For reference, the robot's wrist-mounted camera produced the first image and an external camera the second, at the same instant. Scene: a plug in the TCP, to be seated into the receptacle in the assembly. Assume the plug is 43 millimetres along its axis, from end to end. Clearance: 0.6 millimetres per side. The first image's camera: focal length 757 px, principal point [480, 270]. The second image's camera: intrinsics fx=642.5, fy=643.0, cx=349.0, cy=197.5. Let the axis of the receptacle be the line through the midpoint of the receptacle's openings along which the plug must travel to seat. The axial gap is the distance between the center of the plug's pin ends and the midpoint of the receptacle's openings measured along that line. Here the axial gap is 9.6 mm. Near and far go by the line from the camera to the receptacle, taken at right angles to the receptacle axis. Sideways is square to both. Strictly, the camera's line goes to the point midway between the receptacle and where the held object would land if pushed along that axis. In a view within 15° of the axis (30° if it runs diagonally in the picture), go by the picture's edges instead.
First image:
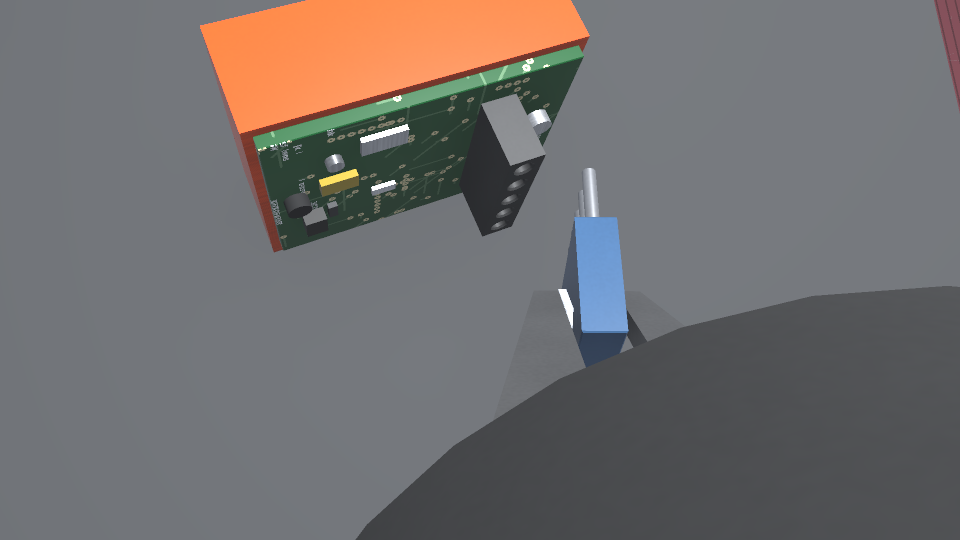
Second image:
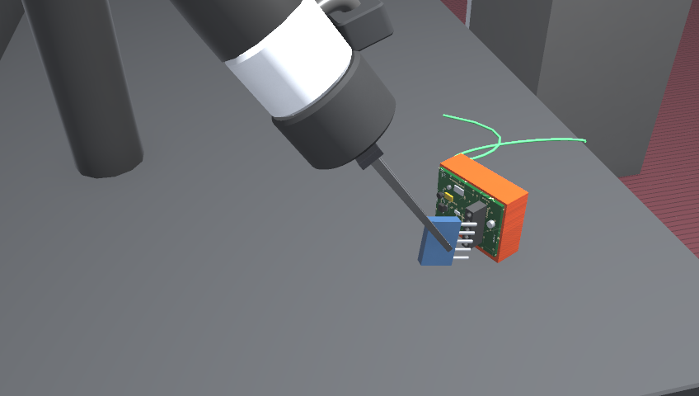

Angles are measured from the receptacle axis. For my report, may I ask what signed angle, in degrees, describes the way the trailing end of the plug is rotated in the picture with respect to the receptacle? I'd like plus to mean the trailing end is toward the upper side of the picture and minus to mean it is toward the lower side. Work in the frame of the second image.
+27°
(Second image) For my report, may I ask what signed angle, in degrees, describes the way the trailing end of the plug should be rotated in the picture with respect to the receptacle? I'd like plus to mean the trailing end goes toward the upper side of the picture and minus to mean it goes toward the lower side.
-27°
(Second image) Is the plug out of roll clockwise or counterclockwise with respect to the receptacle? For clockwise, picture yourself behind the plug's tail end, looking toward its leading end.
counterclockwise
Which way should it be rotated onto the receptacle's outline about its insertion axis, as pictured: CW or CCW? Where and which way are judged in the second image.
CW
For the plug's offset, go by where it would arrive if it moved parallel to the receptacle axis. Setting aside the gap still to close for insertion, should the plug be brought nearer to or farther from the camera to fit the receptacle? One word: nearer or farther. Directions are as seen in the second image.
farther
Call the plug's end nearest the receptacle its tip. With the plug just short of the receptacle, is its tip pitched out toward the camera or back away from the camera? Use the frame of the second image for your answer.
Out toward the camera
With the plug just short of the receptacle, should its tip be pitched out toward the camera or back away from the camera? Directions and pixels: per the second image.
Back away from the camera
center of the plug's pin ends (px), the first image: [580, 213]
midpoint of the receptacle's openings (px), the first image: [511, 199]
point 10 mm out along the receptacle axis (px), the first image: [527, 234]
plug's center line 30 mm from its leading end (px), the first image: [588, 322]
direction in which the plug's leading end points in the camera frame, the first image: [0.01, -0.86, 0.52]
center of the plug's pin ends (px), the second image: [471, 241]
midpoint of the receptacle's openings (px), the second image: [467, 229]
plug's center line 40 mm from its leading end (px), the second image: [426, 241]
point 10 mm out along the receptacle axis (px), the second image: [458, 234]
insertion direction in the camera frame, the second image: [0.80, -0.37, 0.48]
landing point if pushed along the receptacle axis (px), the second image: [479, 236]
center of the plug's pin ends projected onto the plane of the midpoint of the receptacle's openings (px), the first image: [564, 179]
